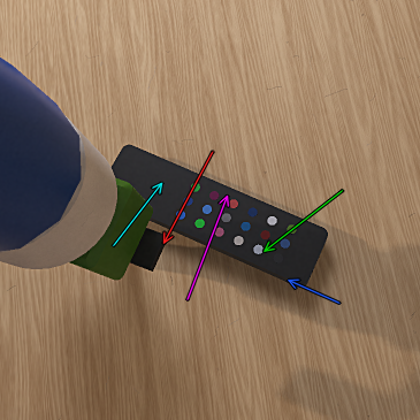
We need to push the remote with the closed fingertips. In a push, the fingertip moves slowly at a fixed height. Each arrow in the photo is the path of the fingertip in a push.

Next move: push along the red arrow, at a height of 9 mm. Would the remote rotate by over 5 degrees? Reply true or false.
true
